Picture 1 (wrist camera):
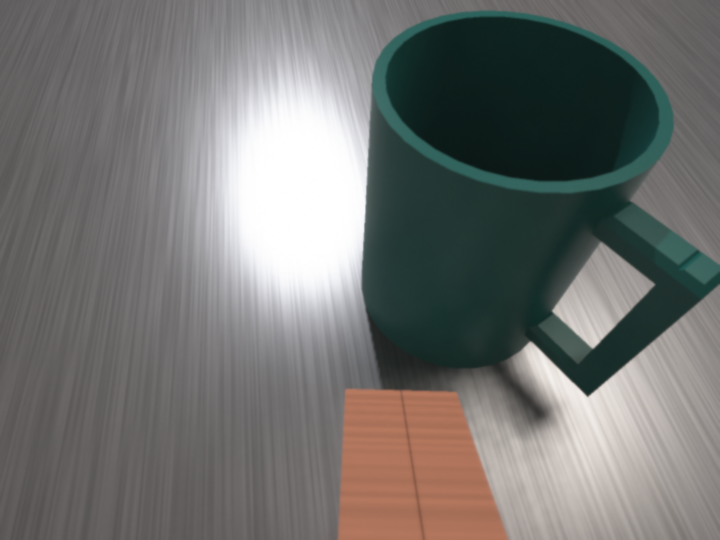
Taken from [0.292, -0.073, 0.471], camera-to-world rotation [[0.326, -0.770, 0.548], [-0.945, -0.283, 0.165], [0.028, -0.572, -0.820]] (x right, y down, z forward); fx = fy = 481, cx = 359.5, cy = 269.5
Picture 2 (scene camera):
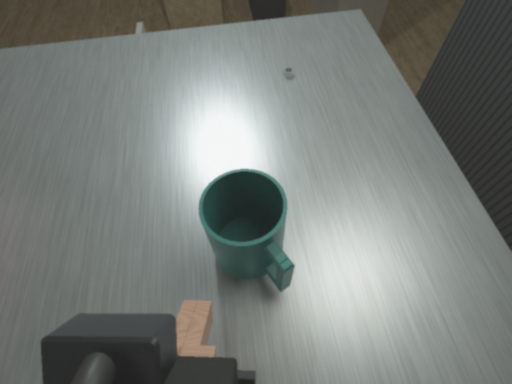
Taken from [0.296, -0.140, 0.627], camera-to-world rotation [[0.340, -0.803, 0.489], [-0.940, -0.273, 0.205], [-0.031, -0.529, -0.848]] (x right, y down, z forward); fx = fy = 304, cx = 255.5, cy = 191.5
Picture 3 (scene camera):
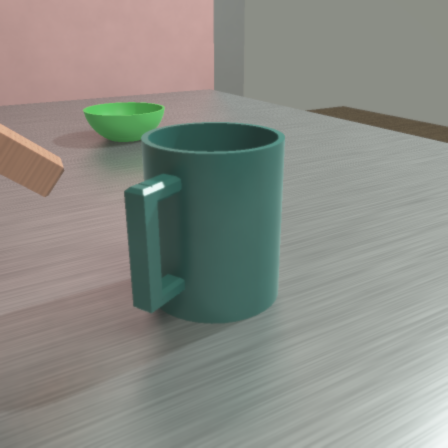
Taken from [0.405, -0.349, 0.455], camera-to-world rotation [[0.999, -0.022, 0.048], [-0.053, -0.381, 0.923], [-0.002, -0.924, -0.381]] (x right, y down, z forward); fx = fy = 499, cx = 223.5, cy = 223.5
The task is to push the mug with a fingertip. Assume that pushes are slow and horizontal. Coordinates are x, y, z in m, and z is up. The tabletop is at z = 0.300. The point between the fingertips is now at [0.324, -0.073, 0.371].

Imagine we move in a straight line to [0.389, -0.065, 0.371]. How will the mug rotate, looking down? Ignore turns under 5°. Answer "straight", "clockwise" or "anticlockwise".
clockwise

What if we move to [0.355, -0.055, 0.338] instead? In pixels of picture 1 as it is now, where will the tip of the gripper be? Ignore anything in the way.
[361, 345]

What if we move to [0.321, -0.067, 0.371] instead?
[366, 430]

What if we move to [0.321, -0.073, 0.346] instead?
[384, 470]

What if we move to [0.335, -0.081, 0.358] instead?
[437, 410]

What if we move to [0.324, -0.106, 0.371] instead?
[558, 484]

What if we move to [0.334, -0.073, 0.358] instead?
[404, 404]

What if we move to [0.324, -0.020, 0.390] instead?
[146, 306]

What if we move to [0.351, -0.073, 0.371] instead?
[430, 318]
